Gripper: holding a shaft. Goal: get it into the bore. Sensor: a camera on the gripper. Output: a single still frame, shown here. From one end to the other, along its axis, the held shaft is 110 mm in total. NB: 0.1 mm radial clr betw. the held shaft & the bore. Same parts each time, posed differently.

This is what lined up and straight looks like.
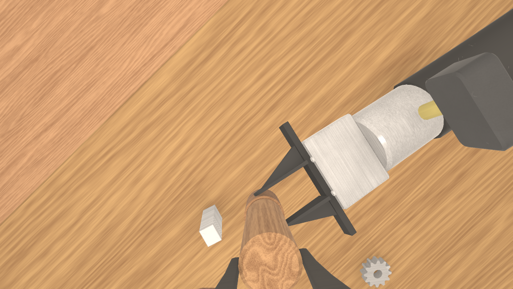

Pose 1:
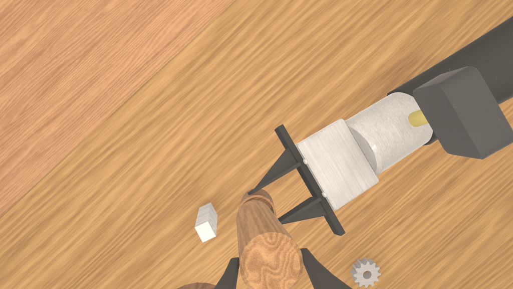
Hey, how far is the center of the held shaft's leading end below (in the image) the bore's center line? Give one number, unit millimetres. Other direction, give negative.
0
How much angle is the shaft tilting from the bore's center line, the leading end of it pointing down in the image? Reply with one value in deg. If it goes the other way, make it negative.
0.7
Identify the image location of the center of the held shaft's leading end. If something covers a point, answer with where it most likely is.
[254, 217]
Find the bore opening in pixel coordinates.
[256, 214]
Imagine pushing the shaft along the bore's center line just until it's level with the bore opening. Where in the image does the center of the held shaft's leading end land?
[254, 215]
